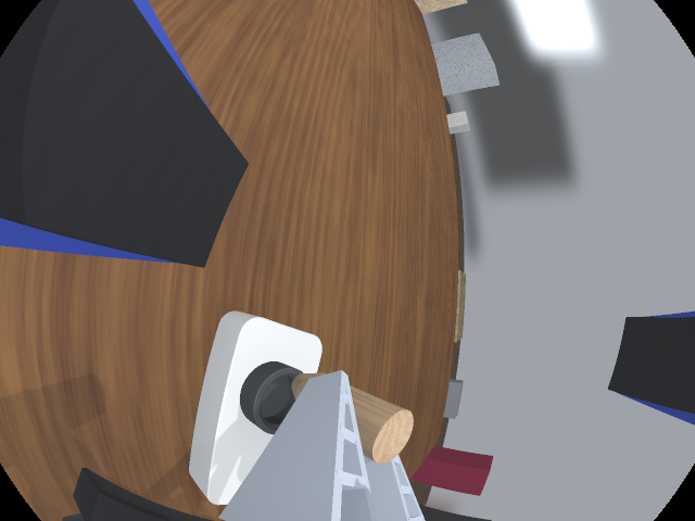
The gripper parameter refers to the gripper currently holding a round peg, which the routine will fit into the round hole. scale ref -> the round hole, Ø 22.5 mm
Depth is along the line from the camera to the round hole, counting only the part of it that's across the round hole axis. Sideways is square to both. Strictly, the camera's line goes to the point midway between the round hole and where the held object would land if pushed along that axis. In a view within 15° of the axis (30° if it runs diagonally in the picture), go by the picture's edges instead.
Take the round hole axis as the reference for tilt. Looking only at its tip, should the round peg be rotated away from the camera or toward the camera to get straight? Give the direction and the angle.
Toward the camera, 10°
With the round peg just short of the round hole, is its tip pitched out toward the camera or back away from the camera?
Back away from the camera
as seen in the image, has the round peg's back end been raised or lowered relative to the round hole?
it's been lowered.
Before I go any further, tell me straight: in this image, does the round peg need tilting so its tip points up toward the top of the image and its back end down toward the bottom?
No
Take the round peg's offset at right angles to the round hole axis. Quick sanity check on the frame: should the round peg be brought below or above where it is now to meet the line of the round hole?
Below
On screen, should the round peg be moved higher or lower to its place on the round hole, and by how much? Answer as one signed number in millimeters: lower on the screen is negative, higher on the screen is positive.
-10.2 mm
